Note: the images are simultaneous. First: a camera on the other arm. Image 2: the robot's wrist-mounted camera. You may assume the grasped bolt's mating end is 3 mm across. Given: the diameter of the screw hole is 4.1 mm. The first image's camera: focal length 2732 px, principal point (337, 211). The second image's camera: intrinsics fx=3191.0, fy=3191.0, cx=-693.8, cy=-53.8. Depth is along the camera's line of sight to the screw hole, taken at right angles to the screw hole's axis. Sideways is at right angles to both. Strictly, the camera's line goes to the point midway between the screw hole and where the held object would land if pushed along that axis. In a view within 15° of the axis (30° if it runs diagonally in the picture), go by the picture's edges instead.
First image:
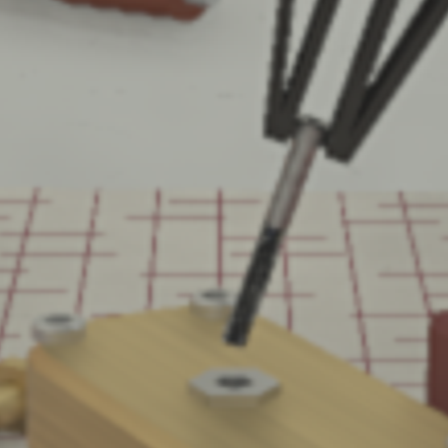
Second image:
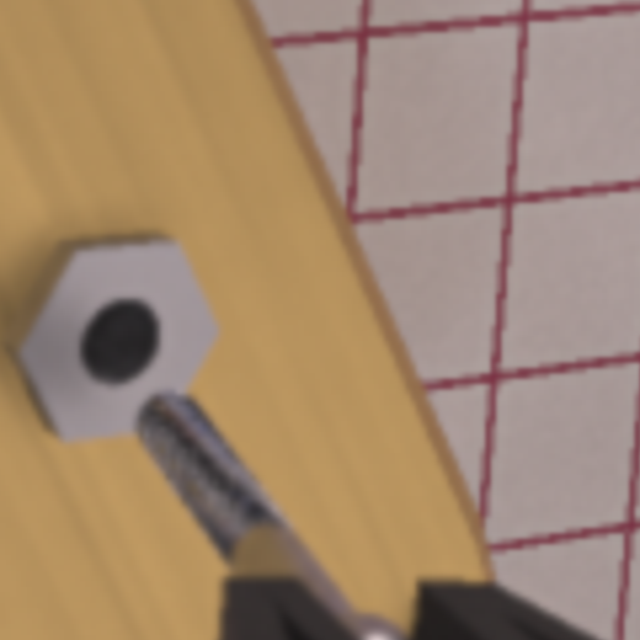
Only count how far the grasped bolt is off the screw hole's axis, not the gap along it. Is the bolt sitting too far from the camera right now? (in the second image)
Yes
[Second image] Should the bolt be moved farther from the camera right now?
No
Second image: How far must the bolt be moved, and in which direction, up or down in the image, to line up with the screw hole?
1.9 mm up
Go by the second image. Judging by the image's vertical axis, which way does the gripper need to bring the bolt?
Up
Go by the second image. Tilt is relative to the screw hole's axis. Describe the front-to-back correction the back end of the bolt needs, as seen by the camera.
Leaning away from the camera
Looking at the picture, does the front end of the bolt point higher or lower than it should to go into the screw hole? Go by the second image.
higher
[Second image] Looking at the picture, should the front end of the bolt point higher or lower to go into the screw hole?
lower
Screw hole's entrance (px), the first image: (234, 382)
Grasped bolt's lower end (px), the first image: (233, 342)
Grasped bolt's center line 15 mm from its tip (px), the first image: (278, 218)
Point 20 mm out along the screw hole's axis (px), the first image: (236, 205)
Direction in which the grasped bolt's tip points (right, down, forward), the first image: [-0.33, 0.91, 0.24]
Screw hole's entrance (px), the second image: (120, 341)
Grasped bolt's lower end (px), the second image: (168, 421)
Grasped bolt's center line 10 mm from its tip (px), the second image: (236, 514)
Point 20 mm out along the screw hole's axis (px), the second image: (413, 514)
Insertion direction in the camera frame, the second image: [-0.32, -0.21, 0.92]
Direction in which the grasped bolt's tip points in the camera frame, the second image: [0.00, -0.22, 0.97]
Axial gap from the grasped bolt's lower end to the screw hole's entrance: 3.7 mm
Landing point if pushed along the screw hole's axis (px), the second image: (120, 392)
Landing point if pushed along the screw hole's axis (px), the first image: (232, 374)
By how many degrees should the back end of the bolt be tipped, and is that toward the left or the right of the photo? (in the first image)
18°, toward the left.
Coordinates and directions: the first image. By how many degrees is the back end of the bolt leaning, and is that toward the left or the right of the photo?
18°, toward the right.
